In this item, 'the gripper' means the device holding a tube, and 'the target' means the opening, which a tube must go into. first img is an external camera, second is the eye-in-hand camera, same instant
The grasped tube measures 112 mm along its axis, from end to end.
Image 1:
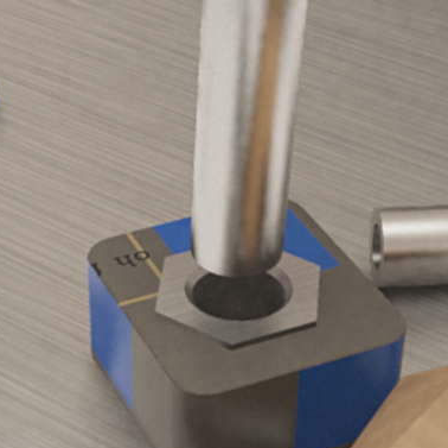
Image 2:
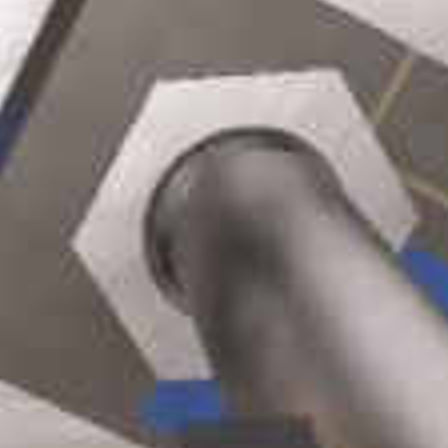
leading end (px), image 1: (236, 248)
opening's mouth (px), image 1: (238, 288)
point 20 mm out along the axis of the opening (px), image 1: (241, 205)
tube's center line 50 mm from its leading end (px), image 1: (253, 22)
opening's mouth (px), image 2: (245, 230)
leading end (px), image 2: (262, 241)
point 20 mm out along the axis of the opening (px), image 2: (278, 277)
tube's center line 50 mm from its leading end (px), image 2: (349, 394)
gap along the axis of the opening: 10.5 mm
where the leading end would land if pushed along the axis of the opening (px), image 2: (245, 218)
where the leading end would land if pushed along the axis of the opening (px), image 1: (234, 291)

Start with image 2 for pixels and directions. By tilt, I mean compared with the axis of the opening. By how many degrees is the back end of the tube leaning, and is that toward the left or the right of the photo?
2°, toward the left.

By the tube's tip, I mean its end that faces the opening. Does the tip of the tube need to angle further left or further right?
Further left

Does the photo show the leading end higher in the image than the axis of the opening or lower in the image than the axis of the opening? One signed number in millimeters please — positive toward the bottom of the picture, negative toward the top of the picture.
-1.3

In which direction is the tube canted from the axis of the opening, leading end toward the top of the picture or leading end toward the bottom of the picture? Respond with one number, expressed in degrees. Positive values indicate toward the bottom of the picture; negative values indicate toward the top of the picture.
0

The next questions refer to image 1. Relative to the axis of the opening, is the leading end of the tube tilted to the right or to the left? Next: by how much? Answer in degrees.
left, 2°

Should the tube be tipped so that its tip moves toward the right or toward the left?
Its tip should move toward the right.
